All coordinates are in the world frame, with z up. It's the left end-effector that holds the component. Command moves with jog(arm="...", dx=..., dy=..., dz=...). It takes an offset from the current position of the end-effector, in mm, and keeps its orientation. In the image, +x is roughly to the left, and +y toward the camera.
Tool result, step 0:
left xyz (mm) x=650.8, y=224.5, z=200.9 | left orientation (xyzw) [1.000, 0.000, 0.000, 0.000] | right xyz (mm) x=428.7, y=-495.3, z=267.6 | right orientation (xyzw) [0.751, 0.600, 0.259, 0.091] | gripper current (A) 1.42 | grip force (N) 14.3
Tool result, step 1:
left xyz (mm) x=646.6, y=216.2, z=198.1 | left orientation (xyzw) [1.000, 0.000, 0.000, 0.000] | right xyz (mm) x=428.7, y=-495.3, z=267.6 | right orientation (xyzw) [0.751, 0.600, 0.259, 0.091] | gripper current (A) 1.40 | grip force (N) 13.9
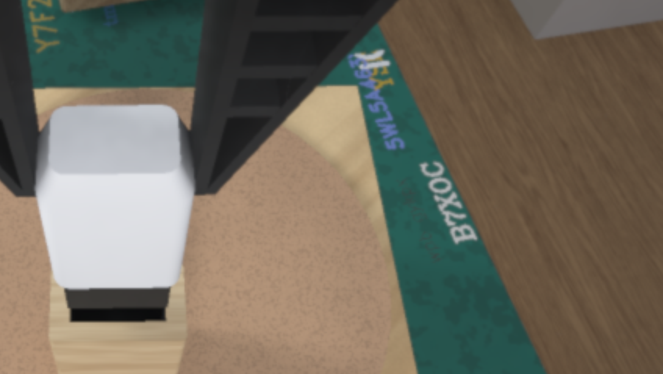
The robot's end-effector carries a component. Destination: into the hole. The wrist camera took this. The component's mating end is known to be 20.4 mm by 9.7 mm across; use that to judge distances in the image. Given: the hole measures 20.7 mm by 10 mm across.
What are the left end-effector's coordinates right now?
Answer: x=646.6, y=216.2, z=198.1
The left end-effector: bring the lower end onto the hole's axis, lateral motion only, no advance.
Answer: jog(arm="left", dx=0.0, dy=0.0, dz=0.0)
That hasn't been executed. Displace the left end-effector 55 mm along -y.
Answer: jog(arm="left", dx=0.0, dy=-55.0, dz=0.0)
